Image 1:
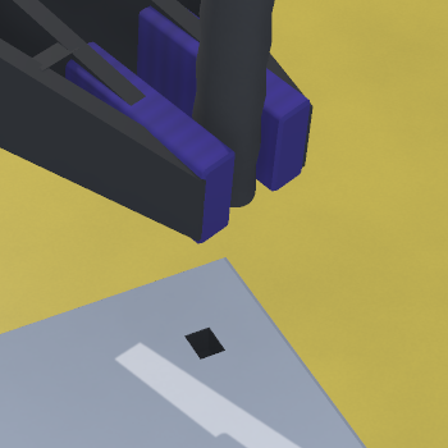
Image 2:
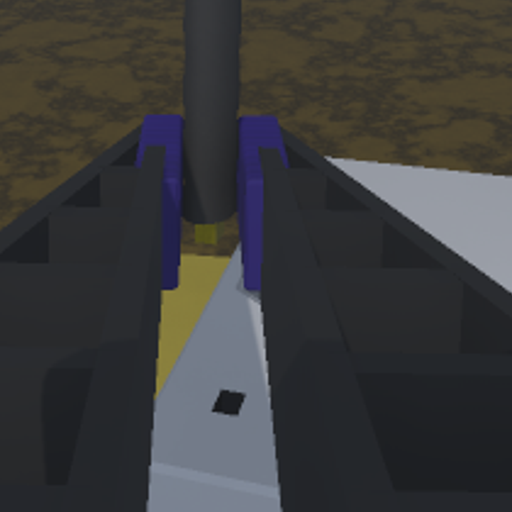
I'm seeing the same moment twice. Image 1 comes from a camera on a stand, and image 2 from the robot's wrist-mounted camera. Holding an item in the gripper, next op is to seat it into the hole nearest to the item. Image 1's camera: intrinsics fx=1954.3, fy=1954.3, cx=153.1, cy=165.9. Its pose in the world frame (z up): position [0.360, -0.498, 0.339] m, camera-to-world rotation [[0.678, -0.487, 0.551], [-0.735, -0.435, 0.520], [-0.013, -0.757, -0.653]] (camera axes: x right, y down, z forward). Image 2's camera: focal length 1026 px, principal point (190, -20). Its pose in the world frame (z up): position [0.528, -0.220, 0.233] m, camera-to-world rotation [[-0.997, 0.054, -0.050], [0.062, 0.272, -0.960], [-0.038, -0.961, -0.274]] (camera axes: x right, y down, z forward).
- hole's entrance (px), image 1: (204, 343)
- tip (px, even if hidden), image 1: (220, 196)
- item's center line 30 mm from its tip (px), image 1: (233, 46)
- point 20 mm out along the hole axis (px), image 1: (205, 248)
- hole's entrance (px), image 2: (229, 402)
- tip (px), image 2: (209, 237)
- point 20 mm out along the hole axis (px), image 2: (225, 293)
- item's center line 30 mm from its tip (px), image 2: (212, 46)
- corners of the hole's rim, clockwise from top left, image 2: (221, 389), (245, 394), (236, 415), (212, 411)
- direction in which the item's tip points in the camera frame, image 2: [-0.01, 0.99, 0.16]
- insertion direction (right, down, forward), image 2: [0.04, 0.96, 0.27]
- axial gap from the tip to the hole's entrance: 29.2 mm
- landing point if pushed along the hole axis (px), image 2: (215, 399)
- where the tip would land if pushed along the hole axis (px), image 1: (218, 338)

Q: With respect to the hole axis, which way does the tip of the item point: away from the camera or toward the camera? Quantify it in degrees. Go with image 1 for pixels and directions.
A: away, 7°

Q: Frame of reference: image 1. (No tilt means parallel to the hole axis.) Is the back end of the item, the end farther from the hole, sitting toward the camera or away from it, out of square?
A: Toward the camera

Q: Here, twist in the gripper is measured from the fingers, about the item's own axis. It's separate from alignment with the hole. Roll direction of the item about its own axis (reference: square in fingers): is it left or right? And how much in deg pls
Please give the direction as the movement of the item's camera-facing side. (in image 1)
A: left, 17°

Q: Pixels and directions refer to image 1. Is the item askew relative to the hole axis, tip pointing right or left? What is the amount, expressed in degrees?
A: left, 3°

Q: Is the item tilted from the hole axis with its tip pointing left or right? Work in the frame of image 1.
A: left

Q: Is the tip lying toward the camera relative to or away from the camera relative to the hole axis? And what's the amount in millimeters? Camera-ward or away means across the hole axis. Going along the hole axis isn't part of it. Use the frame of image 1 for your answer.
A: away, 1.0 mm

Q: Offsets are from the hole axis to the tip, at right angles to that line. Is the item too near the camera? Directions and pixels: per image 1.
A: No

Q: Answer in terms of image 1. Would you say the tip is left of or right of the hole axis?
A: right

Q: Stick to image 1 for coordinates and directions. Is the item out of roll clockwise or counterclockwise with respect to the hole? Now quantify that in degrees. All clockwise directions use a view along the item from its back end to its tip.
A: counterclockwise, 1°

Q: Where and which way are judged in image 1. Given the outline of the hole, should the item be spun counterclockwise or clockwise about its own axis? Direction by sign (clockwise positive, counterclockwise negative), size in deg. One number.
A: 1
